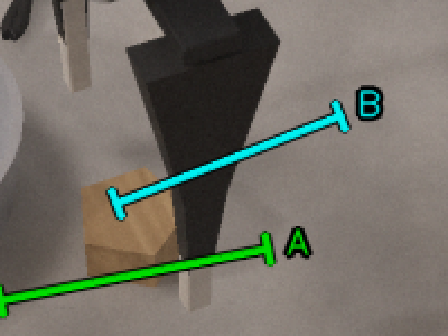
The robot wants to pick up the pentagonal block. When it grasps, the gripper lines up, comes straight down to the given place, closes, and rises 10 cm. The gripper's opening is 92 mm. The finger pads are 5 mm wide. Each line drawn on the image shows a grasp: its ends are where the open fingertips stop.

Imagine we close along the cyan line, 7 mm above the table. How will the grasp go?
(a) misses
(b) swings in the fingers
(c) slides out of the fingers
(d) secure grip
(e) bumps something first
e
